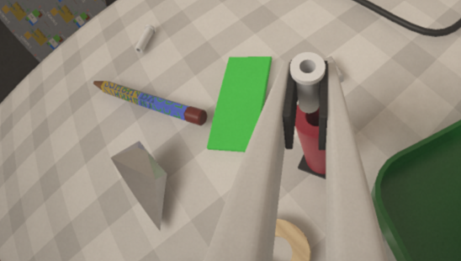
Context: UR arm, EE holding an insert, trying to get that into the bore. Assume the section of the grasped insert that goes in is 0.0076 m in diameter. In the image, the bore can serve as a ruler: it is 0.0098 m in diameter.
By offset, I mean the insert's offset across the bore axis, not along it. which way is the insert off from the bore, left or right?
left
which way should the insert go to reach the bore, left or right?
right
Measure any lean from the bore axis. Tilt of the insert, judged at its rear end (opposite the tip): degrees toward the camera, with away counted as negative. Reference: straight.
4°
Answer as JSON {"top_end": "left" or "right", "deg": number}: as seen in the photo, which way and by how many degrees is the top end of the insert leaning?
{"top_end": "right", "deg": 4}
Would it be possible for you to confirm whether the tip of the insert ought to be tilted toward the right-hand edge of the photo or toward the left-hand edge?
It ought to be tilted toward the right-hand edge.
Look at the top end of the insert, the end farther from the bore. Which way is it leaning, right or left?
Right
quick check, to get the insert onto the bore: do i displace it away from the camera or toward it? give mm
away from the camera, 2.7 mm
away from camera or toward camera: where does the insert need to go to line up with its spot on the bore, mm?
away from camera, 2.7 mm
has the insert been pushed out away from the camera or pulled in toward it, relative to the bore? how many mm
pulled in toward the camera, 2.7 mm
